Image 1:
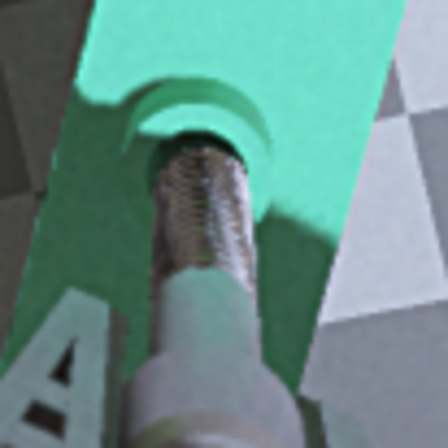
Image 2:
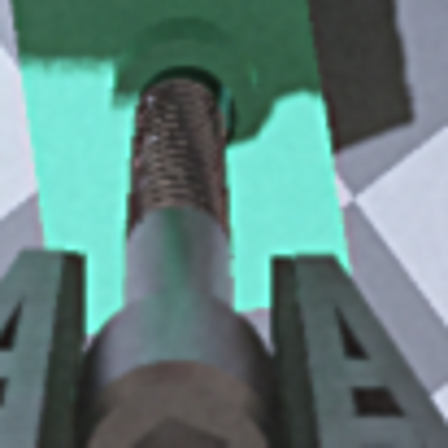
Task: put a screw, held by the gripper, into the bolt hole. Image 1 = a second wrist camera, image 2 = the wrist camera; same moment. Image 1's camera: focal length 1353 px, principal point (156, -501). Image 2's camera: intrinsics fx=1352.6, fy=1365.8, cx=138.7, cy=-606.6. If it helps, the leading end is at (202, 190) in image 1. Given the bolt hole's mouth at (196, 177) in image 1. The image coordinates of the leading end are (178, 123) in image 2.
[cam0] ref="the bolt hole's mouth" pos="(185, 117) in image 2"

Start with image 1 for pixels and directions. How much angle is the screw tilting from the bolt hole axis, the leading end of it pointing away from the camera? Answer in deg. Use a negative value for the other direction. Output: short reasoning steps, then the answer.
If it were straight, the screw would be seen about 30° from end-on
It's seen about 27° from end-on
Its rear end leans 30 - 27 = 3° towards the camera, so its leading end points away from the camera
So: 3
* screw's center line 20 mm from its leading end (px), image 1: (203, 304)
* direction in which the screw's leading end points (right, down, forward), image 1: [0.03, -0.01, 1.00]
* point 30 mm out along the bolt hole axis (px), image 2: (188, 289)
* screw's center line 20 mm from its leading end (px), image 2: (178, 243)
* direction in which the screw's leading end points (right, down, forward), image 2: [0.03, -0.01, 1.00]
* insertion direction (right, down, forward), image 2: [0.03, 0.05, 1.00]
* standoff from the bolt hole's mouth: 1.6 mm
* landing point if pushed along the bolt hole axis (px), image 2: (178, 115)
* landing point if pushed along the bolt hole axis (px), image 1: (202, 182)

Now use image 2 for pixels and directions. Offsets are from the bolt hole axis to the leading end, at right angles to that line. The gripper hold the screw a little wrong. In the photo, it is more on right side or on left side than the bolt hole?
Left side
